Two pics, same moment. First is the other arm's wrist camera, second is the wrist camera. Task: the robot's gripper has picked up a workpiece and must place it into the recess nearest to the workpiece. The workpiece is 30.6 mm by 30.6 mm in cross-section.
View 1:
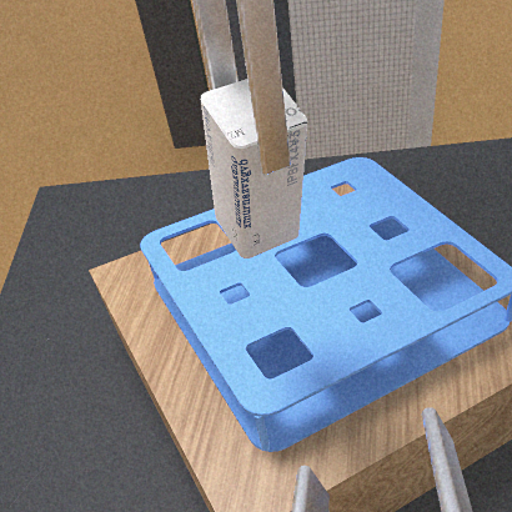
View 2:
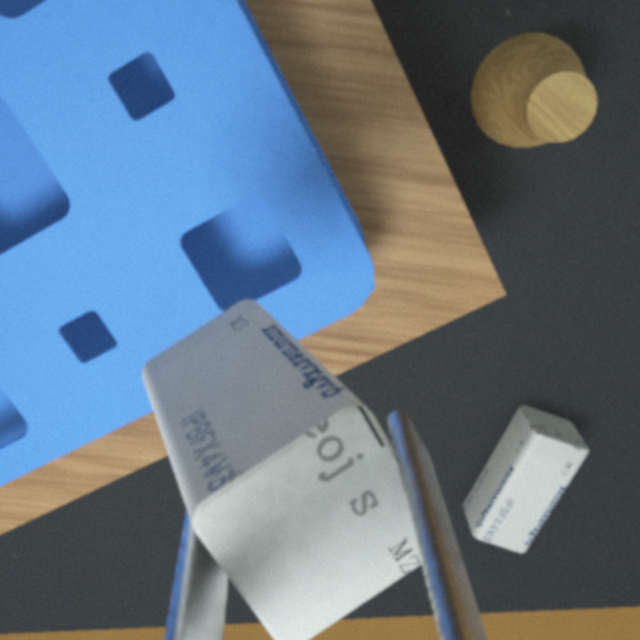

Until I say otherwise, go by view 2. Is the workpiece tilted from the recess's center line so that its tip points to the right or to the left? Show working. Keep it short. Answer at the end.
Tip at (229, 383)
50 mm back along its center line: (291, 481)
If it were straight, that would be at (212, 519)
The difference has a component of 73.1 px to the right
At about 5.93 px/mm, that's 73.1 / 5.93 = 12.3 mm
Its back end leans asin(12.3 / 50) = 14° that way, so its tip points to the left
Answer: left
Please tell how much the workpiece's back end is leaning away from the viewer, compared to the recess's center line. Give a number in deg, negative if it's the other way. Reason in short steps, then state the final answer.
Tip at (229, 383)
50 mm back along its center line: (291, 481)
If it were straight, that would be at (212, 519)
The difference has a component of 39.7 px toward the viewer
At about 4.92 px/mm, that's 39.7 / 4.92 = 8.1 mm
Its back end leans asin(8.1 / 50) = 9° that way, so its tip points away from the viewer
Answer: -9
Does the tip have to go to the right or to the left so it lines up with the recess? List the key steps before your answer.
Tip at (229, 383), recess at (241, 256)
Gap along the axis ≈ 90.6 mm
Pushed straight in, it lands at (244, 256)
Its miss has a component of 3.5 px to the right
Scale that way ≈ 3.06 px/mm
Offset = 3.5 / 3.06 = 1.1 mm
Answer: left
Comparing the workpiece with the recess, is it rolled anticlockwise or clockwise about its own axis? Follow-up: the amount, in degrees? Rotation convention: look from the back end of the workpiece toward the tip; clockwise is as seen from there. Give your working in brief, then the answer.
Across its tip, its midline runs from (174, 419) to (283, 348)
Matched to the recess, that would run from (174, 419) to (283, 348)
So it's rolled about 0°
Answer: 0°
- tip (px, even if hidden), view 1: (257, 225)
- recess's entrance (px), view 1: (279, 351)
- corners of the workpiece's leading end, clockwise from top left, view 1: (214, 214), (269, 192), (300, 236), (244, 260)
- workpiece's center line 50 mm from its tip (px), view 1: (255, 144)
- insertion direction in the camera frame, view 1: [0.04, 0.66, 0.75]
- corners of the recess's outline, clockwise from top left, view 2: (174, 237), (260, 191), (306, 274), (223, 317)
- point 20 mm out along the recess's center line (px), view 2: (238, 277)
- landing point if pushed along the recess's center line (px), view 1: (278, 353)
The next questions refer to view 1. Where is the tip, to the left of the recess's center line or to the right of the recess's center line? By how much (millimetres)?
left, 0.3 mm
